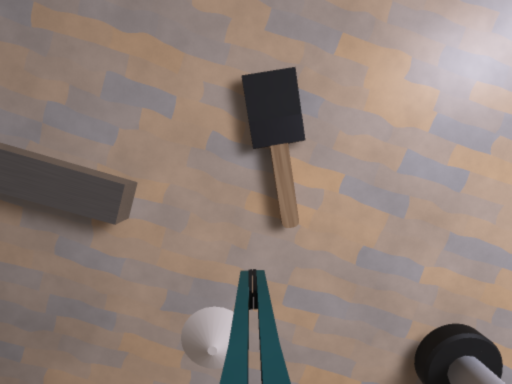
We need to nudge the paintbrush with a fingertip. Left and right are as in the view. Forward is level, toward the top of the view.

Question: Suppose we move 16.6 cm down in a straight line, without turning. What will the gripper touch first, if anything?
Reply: The table
